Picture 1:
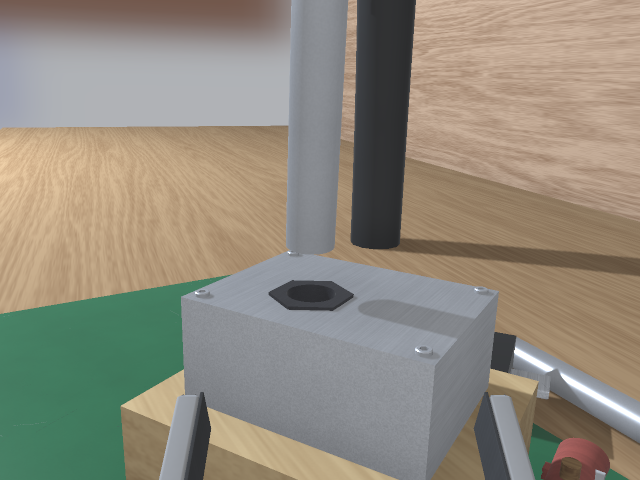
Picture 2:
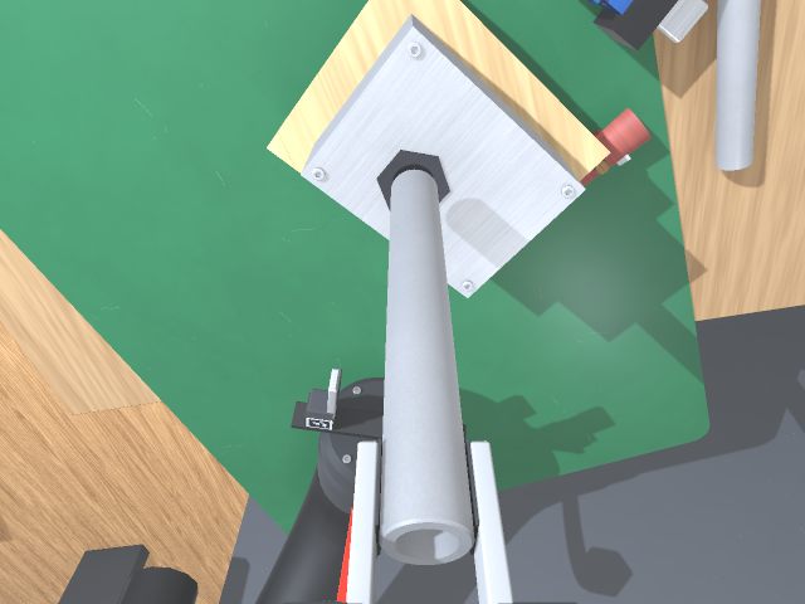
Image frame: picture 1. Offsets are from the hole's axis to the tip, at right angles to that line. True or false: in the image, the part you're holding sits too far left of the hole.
True
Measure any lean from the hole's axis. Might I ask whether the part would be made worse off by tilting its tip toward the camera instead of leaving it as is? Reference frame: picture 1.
No
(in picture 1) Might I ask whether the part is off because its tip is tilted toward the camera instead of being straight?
No
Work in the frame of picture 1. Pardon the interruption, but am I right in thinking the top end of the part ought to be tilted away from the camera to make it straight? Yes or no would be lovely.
Yes
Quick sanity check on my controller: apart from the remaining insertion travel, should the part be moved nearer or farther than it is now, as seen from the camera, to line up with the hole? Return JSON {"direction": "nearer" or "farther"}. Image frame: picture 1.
{"direction": "nearer"}
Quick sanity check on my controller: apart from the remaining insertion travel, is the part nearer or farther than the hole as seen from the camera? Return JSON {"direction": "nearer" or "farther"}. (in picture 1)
{"direction": "farther"}
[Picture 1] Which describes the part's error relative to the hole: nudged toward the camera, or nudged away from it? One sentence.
It's nudged away from the camera.
